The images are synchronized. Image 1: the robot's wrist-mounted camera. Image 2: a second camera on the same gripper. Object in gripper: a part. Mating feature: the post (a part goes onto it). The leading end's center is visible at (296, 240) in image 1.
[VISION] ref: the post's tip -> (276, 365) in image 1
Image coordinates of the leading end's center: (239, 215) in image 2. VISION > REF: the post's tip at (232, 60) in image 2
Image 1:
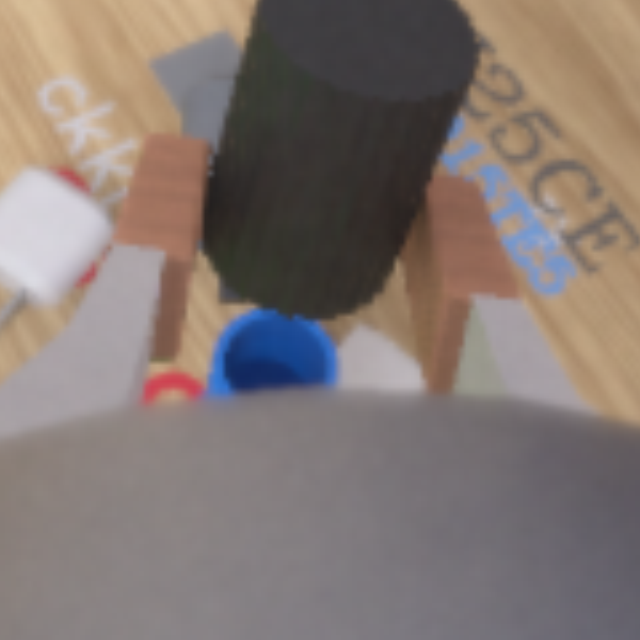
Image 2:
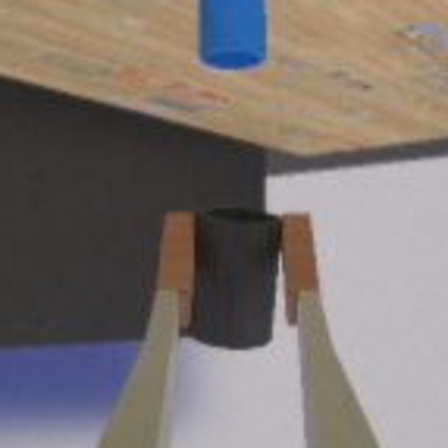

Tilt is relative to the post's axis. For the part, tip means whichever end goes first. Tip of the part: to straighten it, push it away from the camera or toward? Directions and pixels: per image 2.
Away
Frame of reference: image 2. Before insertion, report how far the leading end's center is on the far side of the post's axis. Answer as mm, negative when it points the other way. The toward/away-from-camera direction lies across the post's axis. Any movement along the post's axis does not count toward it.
-1
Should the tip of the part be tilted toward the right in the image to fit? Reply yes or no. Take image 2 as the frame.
no
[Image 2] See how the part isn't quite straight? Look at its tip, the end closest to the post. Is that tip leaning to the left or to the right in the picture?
Right
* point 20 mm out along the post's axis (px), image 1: (295, 301)
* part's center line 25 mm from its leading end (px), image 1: (360, 53)
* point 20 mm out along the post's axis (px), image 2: (232, 144)
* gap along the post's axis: 37 mm
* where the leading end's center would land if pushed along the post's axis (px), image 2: (239, 59)
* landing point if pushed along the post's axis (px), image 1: (260, 369)
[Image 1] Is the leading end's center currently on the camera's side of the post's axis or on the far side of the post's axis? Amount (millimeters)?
camera's side, 1 mm
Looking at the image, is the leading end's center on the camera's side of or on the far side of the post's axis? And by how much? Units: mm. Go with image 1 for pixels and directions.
camera's side, 1 mm
